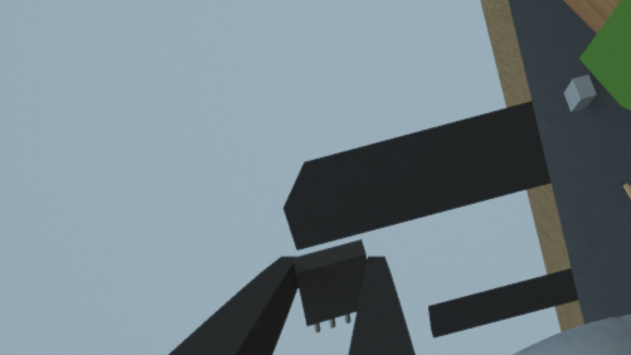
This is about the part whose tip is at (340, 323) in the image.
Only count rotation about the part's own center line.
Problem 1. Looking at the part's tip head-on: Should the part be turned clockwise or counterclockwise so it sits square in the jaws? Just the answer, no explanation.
Counterclockwise
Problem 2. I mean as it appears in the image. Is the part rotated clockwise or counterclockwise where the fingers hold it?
Counterclockwise
